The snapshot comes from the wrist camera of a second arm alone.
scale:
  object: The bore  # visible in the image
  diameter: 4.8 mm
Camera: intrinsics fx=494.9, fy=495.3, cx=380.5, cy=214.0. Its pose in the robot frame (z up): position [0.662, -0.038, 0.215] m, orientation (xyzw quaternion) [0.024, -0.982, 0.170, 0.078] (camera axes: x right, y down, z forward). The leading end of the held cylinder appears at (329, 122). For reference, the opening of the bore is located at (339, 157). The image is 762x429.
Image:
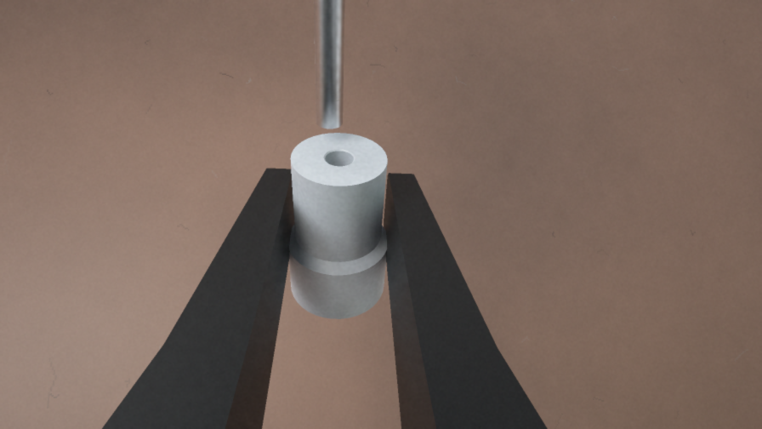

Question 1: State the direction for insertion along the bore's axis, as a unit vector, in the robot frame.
[-0.08, 0.51, -0.86]
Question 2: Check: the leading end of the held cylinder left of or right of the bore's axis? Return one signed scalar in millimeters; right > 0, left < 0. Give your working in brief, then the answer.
Tip at (329, 122), bore at (339, 157)
Gap along the axis ≈ 3.6 mm
Pushed straight in, it lands at (329, 140)
Its miss has a component of 10.0 px left
Scale that way ≈ 5.81 px/mm
Offset = 10.0 / 5.81 = 1.7 mm
Answer: -1.7
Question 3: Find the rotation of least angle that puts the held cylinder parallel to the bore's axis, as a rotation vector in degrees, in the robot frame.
[0, 0, 0]
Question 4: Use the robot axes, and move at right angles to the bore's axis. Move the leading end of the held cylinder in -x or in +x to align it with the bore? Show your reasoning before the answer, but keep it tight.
Move right ≈ 1.7 mm, along [-1.00, -0.05, 0.07]
Move away from the camera ≈ -5.6 mm, along [0.00, -0.86, -0.51]
x: 1.7 × -1.0 + -5.6 × 0.0 = -1.7 mm
Answer: -x
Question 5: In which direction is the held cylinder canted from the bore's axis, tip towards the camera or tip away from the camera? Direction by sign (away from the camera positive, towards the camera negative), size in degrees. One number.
0
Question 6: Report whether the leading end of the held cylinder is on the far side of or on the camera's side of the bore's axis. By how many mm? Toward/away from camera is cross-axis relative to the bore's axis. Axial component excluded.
far side, 5.6 mm
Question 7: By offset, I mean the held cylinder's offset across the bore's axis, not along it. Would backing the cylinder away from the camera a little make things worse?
Yes
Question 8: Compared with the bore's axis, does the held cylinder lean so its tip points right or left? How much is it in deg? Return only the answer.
0 deg
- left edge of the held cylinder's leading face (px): (316, 121)
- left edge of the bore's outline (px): (325, 157)
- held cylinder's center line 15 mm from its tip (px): (329, 35)
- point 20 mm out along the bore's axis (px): (340, 39)
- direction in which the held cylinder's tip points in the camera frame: [-0.06, 0.77, 0.63]
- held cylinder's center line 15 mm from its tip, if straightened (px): (329, 35)
